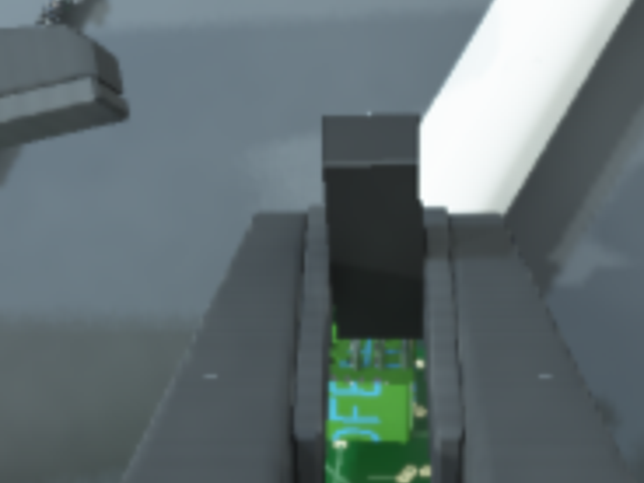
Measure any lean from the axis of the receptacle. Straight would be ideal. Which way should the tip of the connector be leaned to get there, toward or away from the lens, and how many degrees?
Toward the lens, 15°
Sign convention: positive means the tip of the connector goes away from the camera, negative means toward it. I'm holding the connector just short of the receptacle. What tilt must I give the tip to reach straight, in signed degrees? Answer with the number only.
-15
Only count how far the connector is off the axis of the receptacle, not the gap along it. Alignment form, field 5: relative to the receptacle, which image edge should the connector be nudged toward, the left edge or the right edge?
Left edge
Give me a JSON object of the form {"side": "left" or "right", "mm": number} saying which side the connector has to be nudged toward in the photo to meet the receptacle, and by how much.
{"side": "left", "mm": 2.7}
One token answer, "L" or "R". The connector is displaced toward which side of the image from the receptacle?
R
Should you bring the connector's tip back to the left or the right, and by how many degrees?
The left, 2°
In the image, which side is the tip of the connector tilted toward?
Right
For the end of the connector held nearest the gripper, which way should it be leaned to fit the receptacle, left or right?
right
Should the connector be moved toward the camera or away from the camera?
away from the camera
